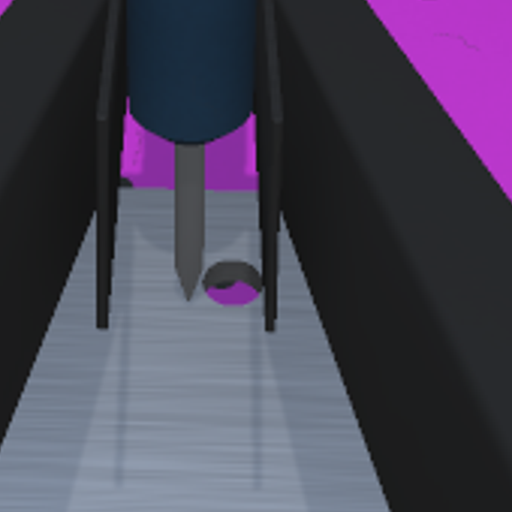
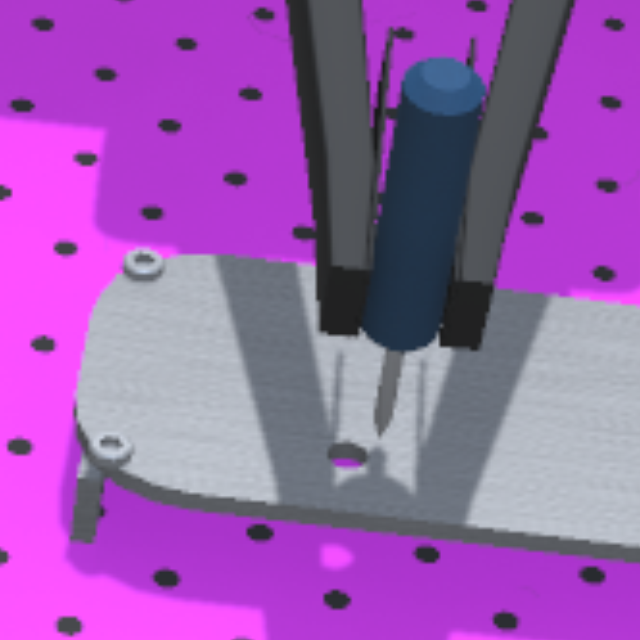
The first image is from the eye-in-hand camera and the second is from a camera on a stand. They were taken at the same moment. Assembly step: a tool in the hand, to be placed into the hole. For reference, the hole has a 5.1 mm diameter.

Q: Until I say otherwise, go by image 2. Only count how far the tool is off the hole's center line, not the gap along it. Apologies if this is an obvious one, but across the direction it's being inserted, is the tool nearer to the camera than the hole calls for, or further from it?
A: further
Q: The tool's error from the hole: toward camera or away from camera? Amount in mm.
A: Away from camera, 3.1 mm.
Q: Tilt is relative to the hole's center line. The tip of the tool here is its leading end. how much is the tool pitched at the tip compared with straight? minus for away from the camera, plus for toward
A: -8°
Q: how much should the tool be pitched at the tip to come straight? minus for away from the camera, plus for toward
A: +8°
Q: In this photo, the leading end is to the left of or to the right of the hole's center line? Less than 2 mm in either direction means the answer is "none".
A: right
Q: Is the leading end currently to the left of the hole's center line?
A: no
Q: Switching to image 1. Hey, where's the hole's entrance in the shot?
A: (232, 282)
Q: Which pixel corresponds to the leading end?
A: (188, 299)
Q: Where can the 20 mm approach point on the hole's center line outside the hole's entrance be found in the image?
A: (239, 112)
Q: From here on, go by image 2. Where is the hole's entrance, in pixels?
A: (347, 455)
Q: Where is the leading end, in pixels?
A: (379, 436)
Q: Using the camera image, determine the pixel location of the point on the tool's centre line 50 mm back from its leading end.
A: (432, 145)
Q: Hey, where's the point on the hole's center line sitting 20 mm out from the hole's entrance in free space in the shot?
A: (368, 328)
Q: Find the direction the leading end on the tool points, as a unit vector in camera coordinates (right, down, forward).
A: [-0.18, 0.79, 0.58]
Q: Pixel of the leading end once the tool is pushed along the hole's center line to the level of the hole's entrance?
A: (378, 443)
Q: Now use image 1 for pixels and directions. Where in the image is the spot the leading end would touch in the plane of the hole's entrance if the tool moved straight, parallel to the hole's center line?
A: (188, 308)
